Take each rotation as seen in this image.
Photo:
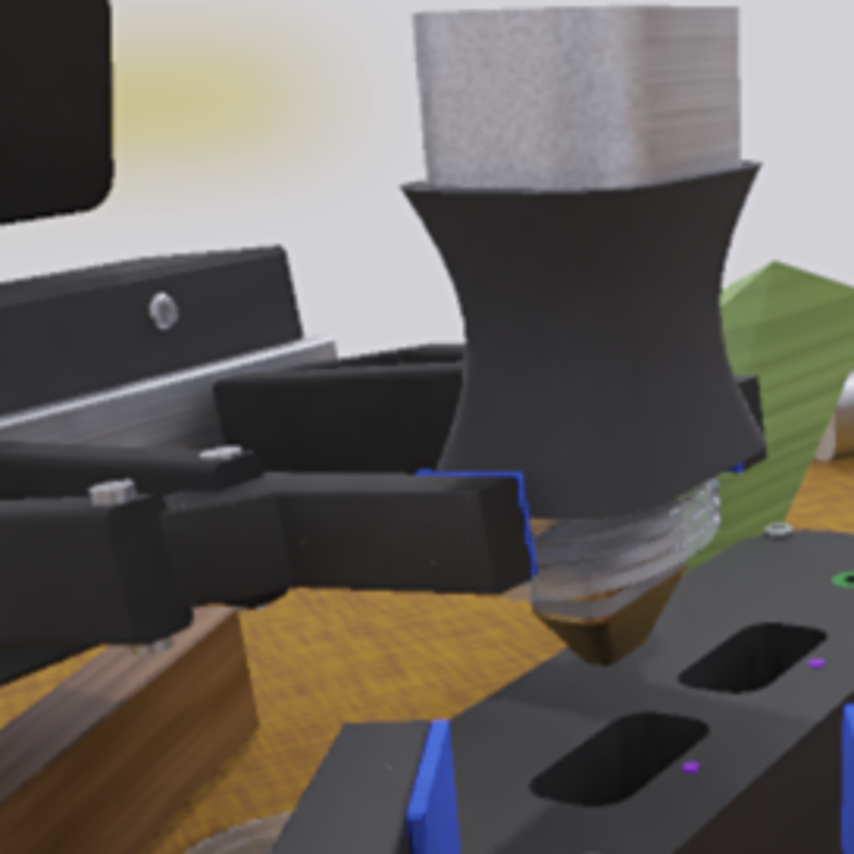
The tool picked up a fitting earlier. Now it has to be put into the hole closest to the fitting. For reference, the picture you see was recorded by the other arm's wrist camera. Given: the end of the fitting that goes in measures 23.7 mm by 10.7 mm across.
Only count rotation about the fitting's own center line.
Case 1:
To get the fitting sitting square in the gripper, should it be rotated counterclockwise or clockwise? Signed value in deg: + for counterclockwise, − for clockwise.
-4
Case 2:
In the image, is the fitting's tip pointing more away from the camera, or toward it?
Away
